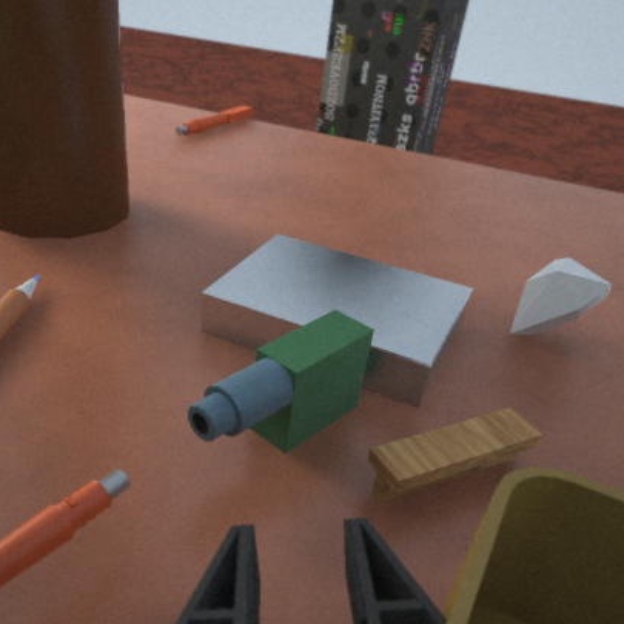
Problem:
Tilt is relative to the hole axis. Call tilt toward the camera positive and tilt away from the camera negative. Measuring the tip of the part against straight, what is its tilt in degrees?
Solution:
-3°
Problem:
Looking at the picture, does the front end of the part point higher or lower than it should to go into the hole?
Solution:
higher
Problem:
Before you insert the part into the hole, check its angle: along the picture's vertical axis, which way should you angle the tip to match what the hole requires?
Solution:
Down
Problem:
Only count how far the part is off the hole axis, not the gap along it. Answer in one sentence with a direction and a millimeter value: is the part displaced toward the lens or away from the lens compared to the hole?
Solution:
It is displaced 2.8 mm away from the lens.
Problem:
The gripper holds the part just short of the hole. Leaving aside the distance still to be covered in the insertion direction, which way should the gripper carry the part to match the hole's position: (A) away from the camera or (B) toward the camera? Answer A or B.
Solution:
B
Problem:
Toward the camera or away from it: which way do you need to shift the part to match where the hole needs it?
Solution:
Toward
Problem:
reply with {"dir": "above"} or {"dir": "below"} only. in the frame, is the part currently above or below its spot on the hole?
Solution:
{"dir": "below"}
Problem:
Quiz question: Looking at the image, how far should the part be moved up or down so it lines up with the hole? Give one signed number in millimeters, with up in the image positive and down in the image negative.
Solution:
+2.3 mm
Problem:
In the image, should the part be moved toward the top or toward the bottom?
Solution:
Top
